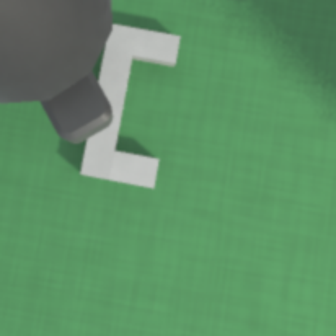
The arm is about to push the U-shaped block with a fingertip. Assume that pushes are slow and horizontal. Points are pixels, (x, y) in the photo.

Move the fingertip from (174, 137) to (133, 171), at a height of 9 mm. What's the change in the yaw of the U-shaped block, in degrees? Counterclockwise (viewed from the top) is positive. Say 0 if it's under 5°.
-18
